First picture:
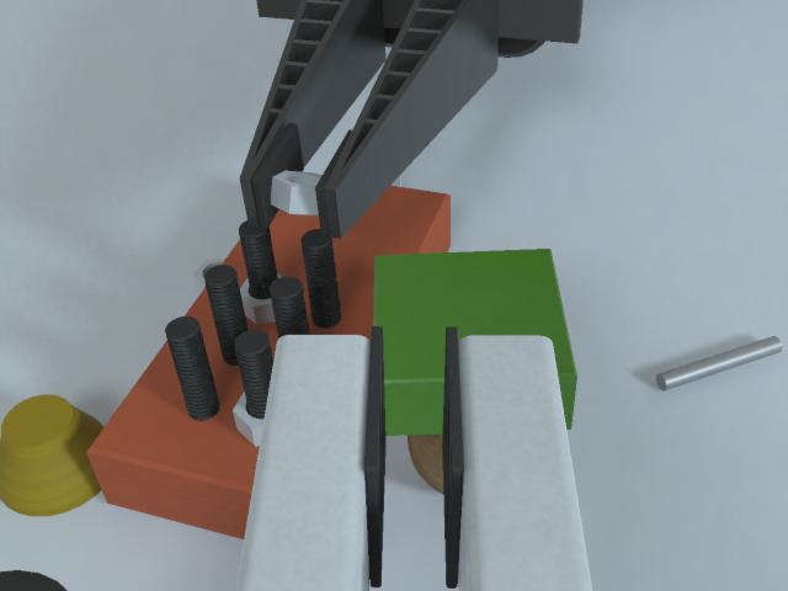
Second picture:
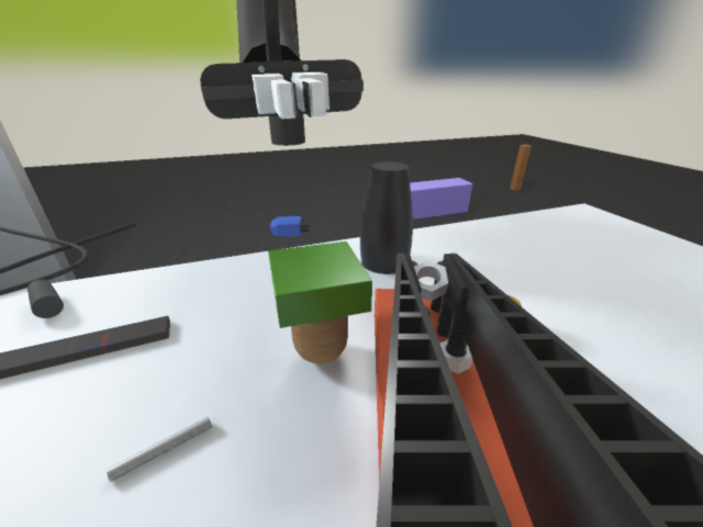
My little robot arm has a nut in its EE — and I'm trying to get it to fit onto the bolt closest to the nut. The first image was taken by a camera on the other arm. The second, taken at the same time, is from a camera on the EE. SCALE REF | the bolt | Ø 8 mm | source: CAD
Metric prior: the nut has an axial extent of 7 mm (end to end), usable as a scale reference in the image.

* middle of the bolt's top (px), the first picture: (316, 237)
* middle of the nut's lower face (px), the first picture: (301, 206)
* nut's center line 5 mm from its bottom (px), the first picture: (303, 186)
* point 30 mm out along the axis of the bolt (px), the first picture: (303, 132)
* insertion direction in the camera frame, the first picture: [0.05, 0.75, 0.66]
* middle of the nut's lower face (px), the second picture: (427, 285)
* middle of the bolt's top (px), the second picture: (420, 310)
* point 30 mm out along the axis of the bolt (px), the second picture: (429, 243)
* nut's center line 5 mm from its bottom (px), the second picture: (428, 278)
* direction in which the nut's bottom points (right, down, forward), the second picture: [0.08, 0.63, 0.77]
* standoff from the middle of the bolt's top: 10.6 mm
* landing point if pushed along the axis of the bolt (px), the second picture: (424, 307)
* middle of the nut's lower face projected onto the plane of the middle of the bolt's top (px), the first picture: (305, 241)
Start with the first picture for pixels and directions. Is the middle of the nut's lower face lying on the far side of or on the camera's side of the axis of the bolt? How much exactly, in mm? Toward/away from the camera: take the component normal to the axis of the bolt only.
camera's side, 1.1 mm
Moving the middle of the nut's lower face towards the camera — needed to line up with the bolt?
no
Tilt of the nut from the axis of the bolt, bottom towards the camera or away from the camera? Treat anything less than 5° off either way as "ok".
towards
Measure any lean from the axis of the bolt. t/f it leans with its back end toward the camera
false
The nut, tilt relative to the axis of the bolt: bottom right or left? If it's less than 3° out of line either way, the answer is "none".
left
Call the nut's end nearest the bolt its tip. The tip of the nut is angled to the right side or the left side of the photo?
It is angled to the left side.
